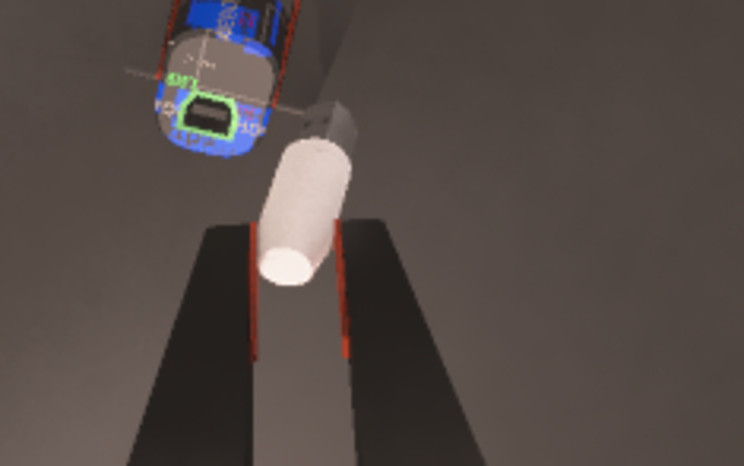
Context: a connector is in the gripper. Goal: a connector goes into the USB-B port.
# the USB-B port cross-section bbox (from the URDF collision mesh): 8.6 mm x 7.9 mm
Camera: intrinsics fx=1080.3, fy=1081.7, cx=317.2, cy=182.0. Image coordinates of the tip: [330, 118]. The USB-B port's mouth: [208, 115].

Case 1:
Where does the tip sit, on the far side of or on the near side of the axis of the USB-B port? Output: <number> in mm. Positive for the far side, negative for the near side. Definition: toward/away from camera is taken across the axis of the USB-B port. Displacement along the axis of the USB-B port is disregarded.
-5.0
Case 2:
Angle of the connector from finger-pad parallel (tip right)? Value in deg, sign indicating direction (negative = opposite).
14
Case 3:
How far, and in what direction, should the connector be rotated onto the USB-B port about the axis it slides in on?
37 degrees clockwise
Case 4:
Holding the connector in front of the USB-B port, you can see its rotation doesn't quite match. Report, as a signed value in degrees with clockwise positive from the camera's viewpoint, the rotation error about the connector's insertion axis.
-37 degrees
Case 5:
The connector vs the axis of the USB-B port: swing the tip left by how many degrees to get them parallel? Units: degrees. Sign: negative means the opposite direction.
7
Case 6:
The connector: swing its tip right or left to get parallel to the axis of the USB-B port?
left
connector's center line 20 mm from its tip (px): [307, 193]
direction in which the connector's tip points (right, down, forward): [0.20, -0.66, 0.72]
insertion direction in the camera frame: [0.08, -0.70, 0.71]
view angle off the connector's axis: 40 degrees
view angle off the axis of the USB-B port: 42 degrees
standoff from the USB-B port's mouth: 1.1 mm
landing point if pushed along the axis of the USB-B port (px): [331, 114]
